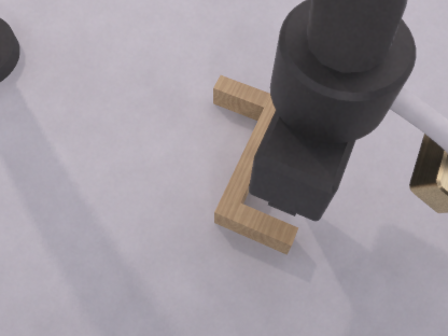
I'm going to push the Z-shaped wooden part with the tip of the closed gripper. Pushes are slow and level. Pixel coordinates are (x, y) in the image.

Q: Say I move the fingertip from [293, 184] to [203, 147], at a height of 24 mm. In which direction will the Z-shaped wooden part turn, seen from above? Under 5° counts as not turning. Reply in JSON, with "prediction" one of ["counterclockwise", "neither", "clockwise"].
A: {"prediction": "clockwise"}
